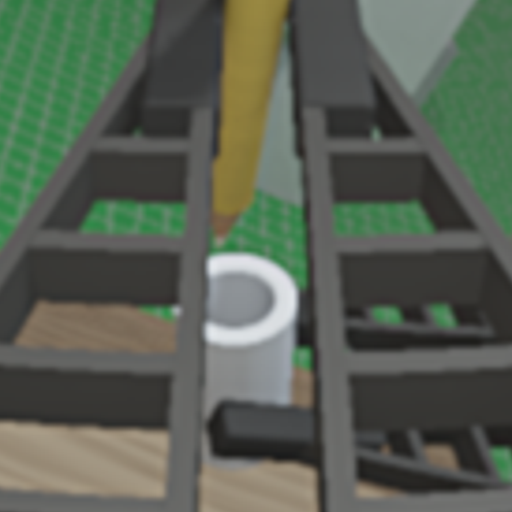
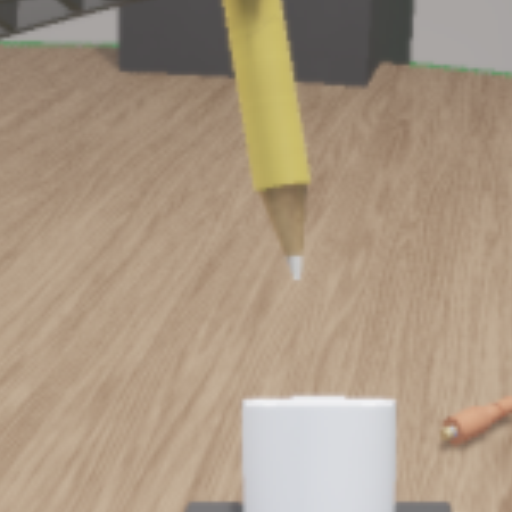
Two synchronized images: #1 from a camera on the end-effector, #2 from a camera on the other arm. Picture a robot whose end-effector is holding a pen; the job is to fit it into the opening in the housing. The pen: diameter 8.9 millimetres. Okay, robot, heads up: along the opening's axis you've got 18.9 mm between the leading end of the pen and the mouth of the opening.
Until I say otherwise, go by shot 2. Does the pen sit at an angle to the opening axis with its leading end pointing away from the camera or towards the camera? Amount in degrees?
4° away
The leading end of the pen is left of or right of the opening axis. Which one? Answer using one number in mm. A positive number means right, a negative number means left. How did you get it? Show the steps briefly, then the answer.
Leading end at (297, 279), opening at (319, 402)
Gap along the axis ≈ 18.9 mm
Pushed straight in, it lands at (297, 400)
Its miss has a component of 21.4 px left
Scale that way ≈ 6.48 px/mm
Offset = 21.4 / 6.48 = 3.3 mm
So: -3.3
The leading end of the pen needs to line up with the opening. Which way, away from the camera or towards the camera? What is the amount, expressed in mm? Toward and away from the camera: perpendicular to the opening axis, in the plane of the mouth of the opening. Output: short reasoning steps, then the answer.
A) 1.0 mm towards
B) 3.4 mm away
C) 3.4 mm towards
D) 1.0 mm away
Shot 2: leading end at (297, 279), opening at (319, 402)
Shot 1: leading end at (219, 244), opening at (234, 297)
Let g be the gap along the axis, d the offset away from shot 2's camera, and s the offset to the right in shot 2
s ≈ -3.3 mm
In shot 2 it looks 19.0 mm out along the axis: 1.0 g + 0.05 d = 19.0
In shot 1 it looks -2.8 mm across the axis (right is positive): -0.99 d - 0.17 s = -2.8
Solving: g = 18.8 mm, d = 3.4 mm
So: C
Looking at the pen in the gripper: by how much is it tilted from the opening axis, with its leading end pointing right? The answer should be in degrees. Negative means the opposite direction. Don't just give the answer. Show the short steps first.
Leading end at (297, 279)
30 mm back along its center line: (267, 92)
If it were straight, that would be at (298, 92)
The difference has a component of 30.5 px left
At about 6.36 px/mm, that's 30.5 / 6.36 = 4.8 mm
Its tail end leans asin(4.8 / 30) = 9° that way, so its leading end points right
So: 9
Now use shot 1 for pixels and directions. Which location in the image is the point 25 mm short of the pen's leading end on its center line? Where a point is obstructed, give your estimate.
(233, 154)
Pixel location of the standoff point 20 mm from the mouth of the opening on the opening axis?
(234, 225)
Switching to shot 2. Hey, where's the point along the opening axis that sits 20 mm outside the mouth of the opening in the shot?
(319, 271)
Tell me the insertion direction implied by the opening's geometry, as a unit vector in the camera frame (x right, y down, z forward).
[0.00, 1.00, 0.06]
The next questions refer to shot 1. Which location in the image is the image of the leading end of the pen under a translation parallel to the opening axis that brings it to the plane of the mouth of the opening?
(219, 312)
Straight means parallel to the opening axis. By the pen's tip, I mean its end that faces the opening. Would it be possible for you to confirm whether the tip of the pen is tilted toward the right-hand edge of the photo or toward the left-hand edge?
It is tilted toward the left-hand edge.
